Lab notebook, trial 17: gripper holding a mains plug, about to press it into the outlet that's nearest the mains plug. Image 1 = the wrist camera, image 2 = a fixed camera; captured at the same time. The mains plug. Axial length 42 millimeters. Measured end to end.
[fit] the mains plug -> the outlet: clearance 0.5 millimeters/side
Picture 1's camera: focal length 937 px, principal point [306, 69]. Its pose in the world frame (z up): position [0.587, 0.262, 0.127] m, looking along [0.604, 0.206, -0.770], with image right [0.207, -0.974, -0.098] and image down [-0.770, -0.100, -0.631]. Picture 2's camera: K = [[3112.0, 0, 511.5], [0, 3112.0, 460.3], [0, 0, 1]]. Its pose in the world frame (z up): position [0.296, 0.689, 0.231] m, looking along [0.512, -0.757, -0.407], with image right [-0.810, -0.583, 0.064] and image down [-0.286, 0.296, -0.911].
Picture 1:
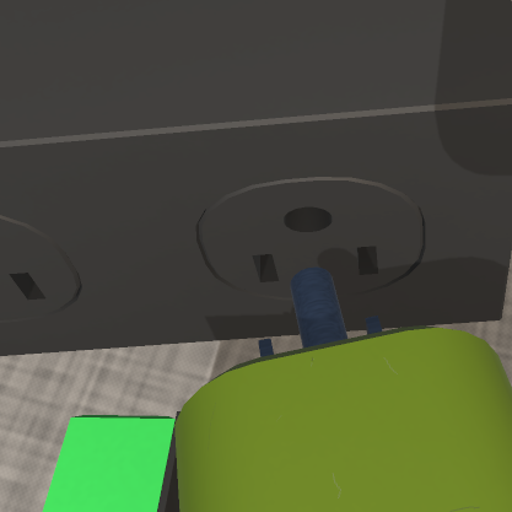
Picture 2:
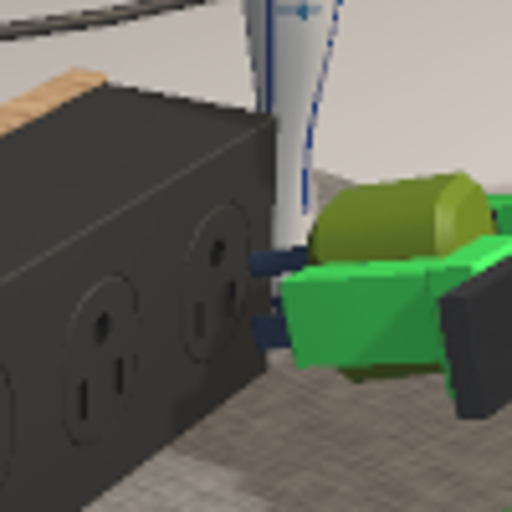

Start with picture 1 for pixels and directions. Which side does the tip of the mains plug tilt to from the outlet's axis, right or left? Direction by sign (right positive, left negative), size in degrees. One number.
-8
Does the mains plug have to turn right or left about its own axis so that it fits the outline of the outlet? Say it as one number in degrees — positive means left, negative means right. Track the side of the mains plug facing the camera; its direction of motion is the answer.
1
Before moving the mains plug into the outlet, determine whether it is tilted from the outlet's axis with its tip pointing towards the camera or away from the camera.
Away
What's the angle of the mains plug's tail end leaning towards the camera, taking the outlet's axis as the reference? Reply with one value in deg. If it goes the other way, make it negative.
16
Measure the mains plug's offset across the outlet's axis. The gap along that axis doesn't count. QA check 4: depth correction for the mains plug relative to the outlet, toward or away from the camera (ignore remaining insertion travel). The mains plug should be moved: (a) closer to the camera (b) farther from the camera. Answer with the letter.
a
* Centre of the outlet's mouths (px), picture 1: [312, 244]
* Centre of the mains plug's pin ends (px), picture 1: [315, 314]
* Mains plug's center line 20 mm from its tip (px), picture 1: [352, 470]
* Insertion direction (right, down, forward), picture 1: [-0.03, -0.77, 0.64]
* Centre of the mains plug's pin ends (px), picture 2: [258, 296]
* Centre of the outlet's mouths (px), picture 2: [216, 283]
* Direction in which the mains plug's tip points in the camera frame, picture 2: [-0.96, 0.11, 0.27]
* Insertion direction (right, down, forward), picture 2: [-0.93, -0.21, 0.32]
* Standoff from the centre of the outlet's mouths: 8.6 mm
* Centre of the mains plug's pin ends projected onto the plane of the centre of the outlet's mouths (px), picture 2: [216, 287]
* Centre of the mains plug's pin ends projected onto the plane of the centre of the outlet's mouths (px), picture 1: [313, 247]
